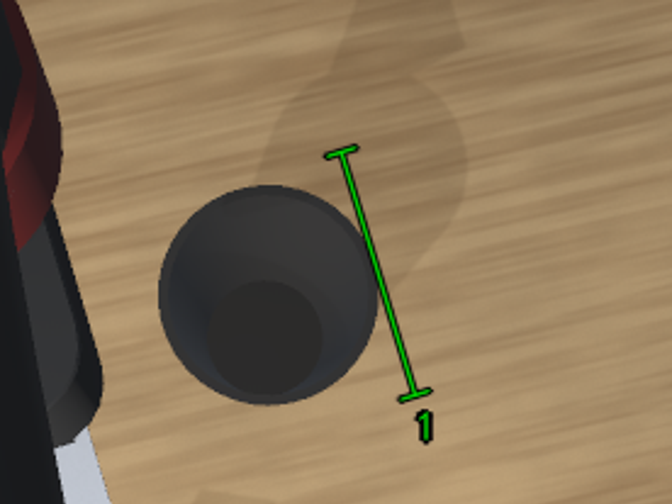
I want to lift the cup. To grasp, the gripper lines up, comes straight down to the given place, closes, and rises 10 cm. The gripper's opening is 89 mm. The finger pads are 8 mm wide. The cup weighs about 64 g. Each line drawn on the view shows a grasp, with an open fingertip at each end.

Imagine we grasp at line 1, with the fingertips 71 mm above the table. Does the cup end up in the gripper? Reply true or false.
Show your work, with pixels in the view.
Open fingertips: (341, 152) and (415, 395)
Way in: clear.
The fingers overlap it by 23 mm from their tips.
They meet a corner or a slope.
That's too steep for friction to hold.
Answer: false
